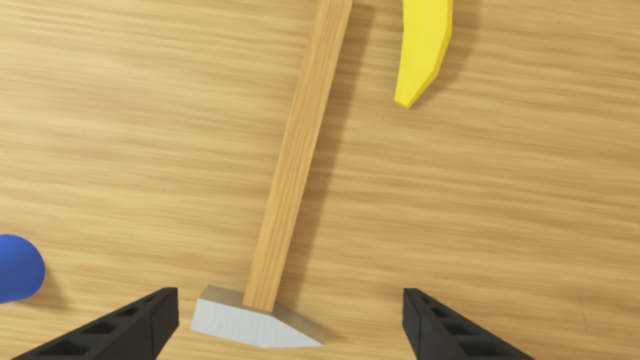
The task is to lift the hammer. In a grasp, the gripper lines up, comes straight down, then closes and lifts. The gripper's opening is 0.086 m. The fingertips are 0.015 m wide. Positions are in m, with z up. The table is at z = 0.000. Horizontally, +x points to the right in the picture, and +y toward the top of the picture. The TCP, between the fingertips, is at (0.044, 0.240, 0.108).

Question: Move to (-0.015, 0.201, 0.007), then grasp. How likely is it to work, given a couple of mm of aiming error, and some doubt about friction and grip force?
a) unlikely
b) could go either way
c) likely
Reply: b
